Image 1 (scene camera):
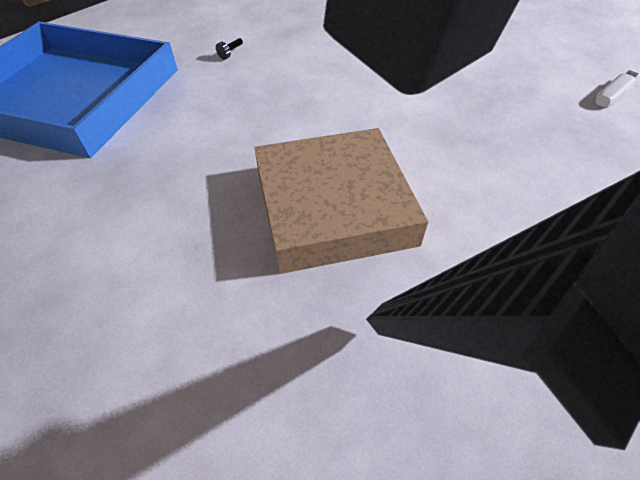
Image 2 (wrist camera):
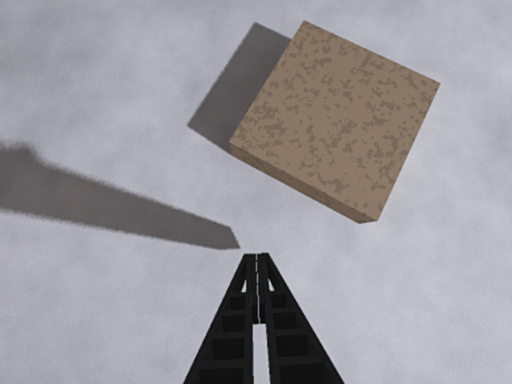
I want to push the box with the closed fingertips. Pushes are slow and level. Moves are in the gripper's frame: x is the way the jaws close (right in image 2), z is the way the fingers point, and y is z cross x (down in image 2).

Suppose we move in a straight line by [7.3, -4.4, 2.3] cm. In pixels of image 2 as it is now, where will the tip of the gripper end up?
[387, 160]

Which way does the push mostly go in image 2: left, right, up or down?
right

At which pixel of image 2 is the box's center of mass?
[331, 121]

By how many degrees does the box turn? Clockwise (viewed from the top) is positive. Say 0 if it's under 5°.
-35
